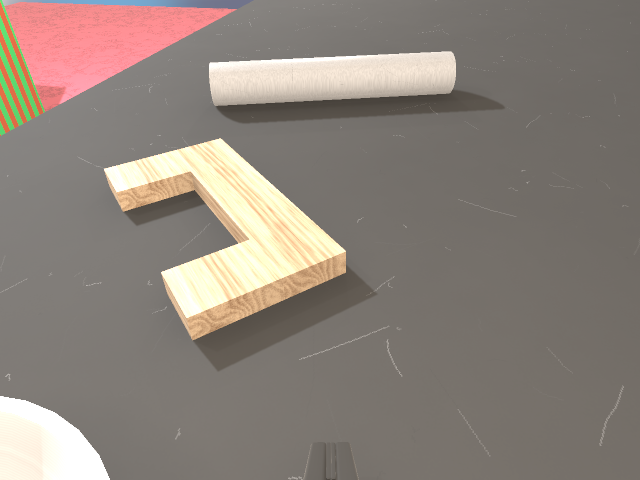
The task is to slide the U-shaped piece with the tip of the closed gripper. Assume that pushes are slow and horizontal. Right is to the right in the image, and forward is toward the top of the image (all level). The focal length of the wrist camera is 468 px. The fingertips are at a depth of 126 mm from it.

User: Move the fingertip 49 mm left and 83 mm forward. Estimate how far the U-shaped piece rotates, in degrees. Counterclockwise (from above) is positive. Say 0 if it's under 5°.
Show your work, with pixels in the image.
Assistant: The push goes from [330, 459] to [207, 264].
In the image, it goes mostly up.
The center of mass is at [223, 210].
The push's line passes left of the center of mass.
Pushing up, left of the center of mass, turns it clockwise.
Answer: -9

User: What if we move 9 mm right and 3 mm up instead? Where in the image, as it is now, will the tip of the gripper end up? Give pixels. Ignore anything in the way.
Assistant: [363, 453]

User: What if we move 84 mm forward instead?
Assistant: [327, 261]
